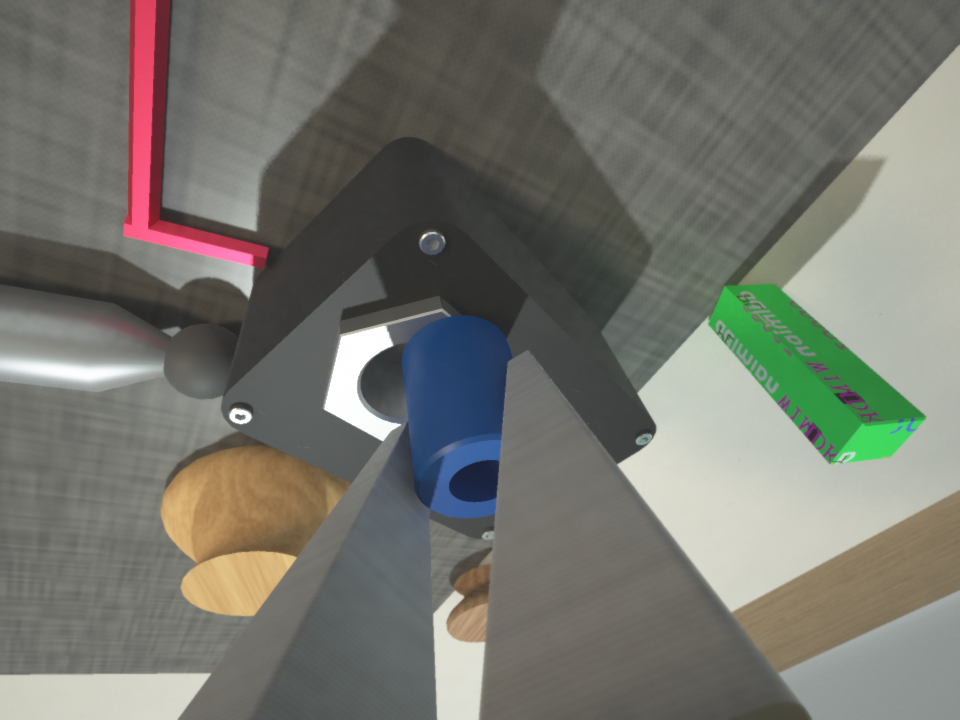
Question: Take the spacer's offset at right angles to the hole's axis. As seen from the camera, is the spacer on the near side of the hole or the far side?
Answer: near
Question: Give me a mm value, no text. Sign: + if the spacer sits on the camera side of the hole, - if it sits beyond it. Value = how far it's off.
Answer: 6
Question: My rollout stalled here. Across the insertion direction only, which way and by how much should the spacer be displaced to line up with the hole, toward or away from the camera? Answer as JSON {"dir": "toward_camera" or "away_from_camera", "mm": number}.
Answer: {"dir": "away_from_camera", "mm": 6}
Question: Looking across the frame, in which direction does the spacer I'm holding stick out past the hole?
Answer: To the right.
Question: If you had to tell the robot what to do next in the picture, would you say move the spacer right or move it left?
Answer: I'd say move it left.
